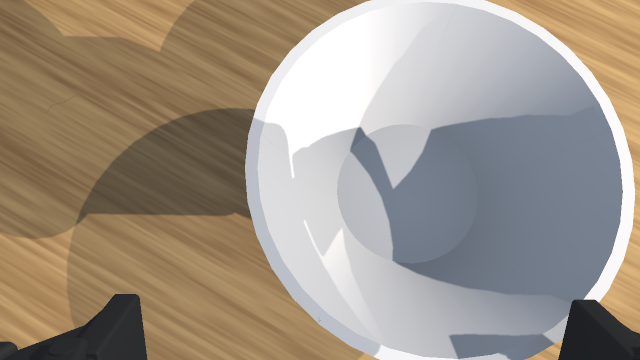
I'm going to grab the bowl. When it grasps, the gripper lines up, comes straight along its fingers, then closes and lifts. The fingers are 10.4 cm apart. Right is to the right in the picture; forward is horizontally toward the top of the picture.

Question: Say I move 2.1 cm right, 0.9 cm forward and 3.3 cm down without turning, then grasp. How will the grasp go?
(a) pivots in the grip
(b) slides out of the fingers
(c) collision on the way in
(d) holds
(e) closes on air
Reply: b

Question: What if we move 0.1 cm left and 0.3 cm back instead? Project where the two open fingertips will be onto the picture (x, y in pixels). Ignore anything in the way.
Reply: (138, 346) and (559, 350)

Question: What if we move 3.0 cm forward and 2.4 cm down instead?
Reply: (182, 219) and (507, 224)

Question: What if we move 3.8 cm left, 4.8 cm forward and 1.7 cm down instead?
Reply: (55, 159) and (391, 165)
